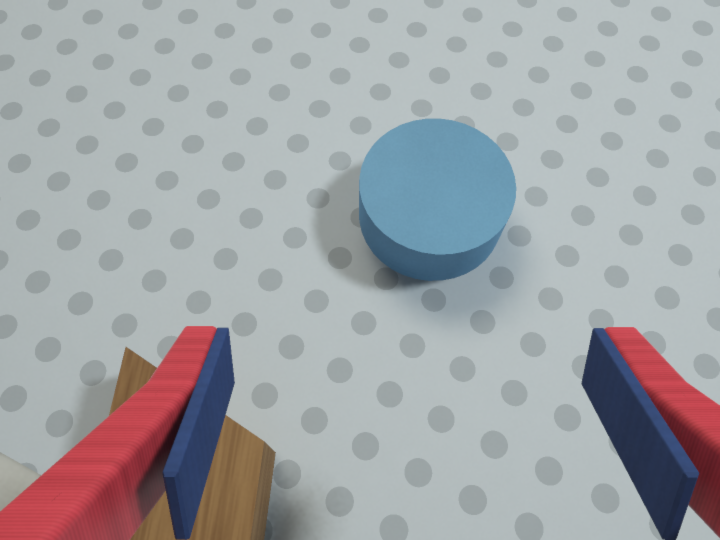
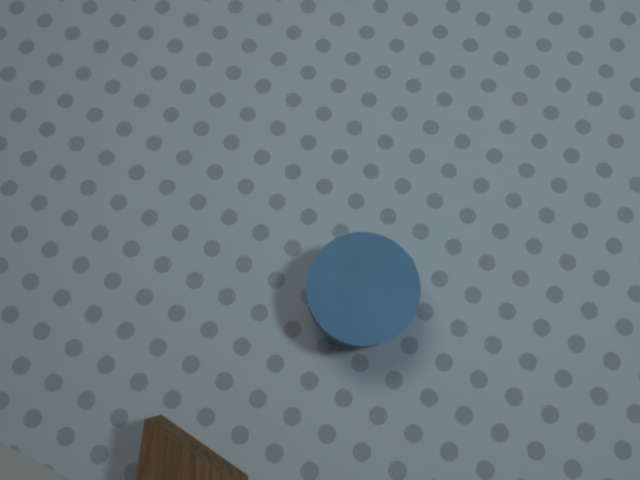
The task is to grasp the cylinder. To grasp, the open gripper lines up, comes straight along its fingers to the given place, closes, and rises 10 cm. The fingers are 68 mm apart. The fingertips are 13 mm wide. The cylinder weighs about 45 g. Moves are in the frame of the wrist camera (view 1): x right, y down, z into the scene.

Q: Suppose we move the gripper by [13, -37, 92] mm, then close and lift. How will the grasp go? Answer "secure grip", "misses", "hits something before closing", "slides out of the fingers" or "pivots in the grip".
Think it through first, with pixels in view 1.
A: Open fingertips: [326, 208] and [525, 209]
Their height above the table: 17 mm
Way in: clear.
The fingers overlap it by 17 mm from their tips.
Width at the pads: 52 mm
Once gripped, the pads press on it about 10° from head-on.
Weight: about 45 g
Center of mass: [433, 199]
The pads can hold that.
Answer: secure grip

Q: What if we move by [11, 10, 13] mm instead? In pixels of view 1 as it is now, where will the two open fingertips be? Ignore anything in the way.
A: [294, 395] and [614, 396]
